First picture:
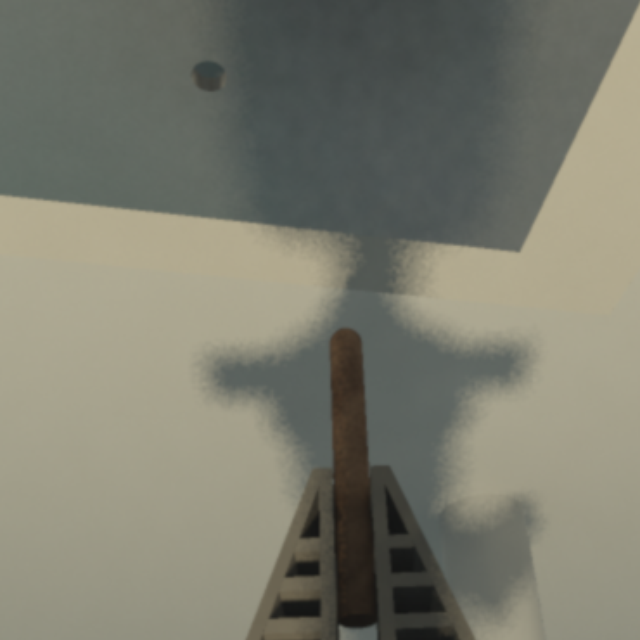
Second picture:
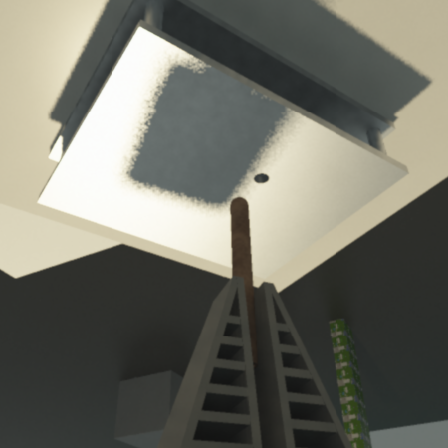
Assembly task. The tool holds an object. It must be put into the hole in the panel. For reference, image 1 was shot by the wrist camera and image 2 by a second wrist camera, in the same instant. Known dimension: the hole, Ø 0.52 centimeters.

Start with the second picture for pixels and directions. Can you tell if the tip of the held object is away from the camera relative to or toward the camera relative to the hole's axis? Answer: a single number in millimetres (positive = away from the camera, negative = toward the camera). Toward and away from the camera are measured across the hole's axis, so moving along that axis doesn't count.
-28.2
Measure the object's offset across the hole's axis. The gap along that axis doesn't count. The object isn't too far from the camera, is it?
No, it isn't.
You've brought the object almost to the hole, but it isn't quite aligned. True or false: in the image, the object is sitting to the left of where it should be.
True
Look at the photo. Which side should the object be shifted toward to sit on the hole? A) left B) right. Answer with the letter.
B
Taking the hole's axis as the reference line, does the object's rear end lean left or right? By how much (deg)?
0.0°
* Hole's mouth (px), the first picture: (209,76)
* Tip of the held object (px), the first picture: (345,331)
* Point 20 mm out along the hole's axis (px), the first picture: (201,167)
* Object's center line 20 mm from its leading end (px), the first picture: (350,447)
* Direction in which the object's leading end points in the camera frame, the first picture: [-0.03, -0.81, 0.58]
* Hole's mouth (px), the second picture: (261,178)
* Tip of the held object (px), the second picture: (239,199)
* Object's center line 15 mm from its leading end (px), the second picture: (241,247)
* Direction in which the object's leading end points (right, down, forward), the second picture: [-0.03, -0.81, 0.58]
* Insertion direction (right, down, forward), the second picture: [-0.03, -0.81, 0.58]
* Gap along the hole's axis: 31.4 mm
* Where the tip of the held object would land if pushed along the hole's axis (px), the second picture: (235,115)
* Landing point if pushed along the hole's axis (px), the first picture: (339,186)
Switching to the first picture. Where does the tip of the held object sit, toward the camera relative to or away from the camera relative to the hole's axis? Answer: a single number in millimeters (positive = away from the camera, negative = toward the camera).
20.4
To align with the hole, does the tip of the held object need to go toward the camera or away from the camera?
Toward
